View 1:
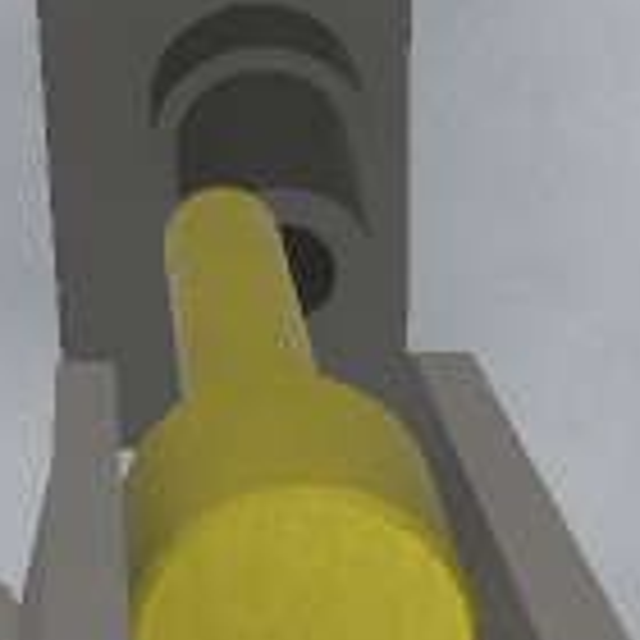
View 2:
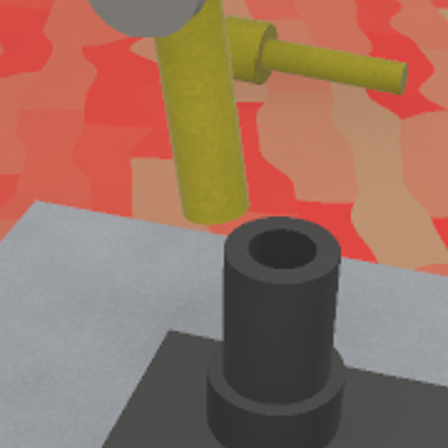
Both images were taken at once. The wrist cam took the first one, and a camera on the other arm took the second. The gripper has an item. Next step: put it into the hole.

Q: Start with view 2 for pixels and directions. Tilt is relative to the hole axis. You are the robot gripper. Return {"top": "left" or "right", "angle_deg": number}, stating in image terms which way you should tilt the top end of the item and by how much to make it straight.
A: {"top": "right", "angle_deg": 8}
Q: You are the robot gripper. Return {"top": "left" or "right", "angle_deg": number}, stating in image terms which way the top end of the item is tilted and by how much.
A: {"top": "left", "angle_deg": 8}
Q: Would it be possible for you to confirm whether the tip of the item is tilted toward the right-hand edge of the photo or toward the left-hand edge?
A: It is tilted toward the right-hand edge.
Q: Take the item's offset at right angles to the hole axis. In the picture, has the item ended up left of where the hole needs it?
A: Yes
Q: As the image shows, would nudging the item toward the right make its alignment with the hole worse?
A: No
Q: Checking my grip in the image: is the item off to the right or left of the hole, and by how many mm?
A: Left, 8 mm
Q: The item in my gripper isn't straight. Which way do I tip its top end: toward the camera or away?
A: Toward the camera.
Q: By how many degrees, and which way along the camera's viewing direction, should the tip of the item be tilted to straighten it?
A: 4° away from the camera
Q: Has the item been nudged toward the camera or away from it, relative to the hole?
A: Toward it
